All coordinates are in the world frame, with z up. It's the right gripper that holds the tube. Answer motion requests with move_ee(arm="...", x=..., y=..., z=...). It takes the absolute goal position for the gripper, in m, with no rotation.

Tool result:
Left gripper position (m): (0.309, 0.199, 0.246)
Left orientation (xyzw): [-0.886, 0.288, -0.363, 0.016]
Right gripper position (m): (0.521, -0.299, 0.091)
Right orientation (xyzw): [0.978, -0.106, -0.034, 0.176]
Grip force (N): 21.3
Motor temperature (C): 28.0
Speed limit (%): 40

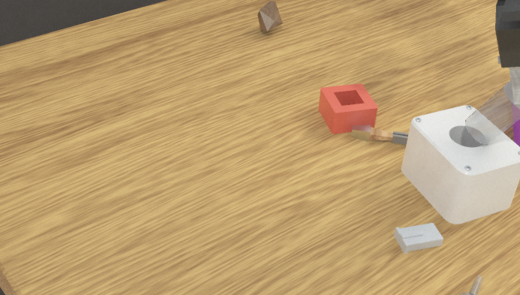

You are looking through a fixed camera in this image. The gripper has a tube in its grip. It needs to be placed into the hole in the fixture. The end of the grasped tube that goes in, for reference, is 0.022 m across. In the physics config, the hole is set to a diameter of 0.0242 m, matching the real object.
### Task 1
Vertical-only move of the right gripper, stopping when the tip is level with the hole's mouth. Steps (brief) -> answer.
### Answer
Now at (0.521, -0.299, 0.091)
Move by (0.000, 0.000, -0.005)
x: 0.521 + 0.000 = 0.521
y: -0.299 + 0.000 = -0.299
z: 0.091 - 0.005 = 0.086
Final answer: move_ee(arm="right", x=0.521, y=-0.299, z=0.086)
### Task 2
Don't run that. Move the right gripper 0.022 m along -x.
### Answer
move_ee(arm="right", x=0.499, y=-0.299, z=0.091)
